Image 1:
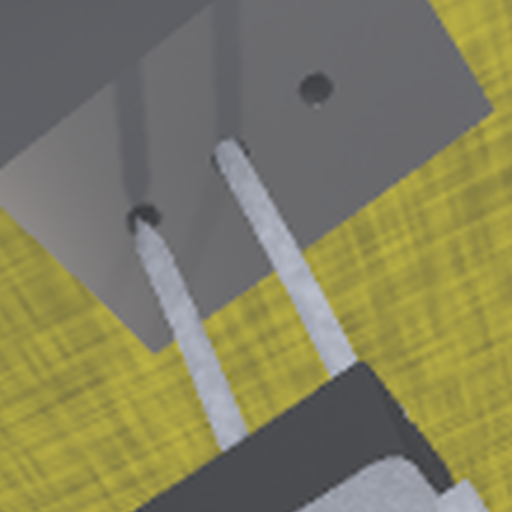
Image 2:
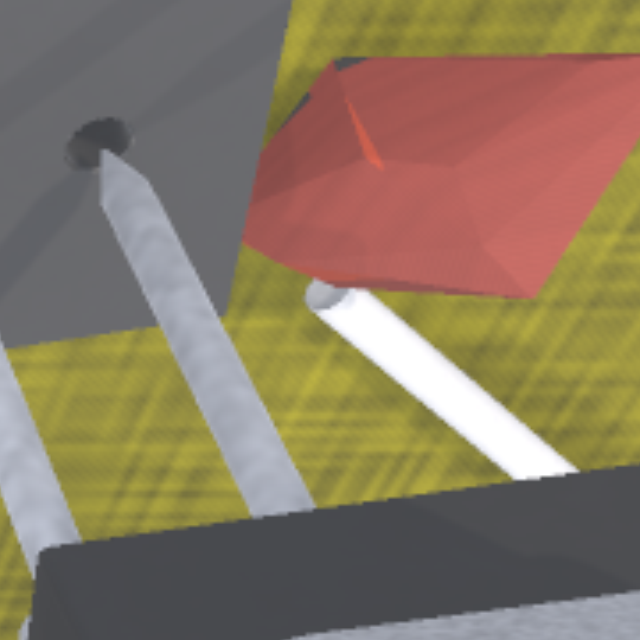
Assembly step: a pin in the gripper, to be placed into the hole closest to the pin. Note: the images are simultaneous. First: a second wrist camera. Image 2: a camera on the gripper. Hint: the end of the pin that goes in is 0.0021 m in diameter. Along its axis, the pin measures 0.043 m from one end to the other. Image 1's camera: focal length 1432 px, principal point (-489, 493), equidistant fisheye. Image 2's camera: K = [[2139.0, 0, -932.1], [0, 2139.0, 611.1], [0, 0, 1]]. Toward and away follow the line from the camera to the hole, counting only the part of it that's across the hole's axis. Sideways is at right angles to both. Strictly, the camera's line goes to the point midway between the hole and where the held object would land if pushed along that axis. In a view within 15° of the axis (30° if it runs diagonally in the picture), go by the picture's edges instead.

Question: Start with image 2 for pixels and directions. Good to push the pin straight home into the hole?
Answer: Yes. It's lined up and straight, so guide it straight in.
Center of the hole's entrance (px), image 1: (143, 219)
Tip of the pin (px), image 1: (139, 220)
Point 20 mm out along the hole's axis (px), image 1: (227, 408)
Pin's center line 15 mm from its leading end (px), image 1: (200, 357)
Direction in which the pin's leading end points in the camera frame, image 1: [0.04, -0.74, 0.67]
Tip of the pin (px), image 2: (104, 151)
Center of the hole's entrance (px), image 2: (99, 145)
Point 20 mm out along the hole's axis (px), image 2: (251, 451)
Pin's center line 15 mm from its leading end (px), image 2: (215, 374)
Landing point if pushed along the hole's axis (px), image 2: (103, 149)
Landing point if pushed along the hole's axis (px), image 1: (139, 219)
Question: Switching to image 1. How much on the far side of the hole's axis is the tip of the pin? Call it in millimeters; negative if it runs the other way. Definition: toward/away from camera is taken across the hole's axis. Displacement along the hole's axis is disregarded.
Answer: -0.2
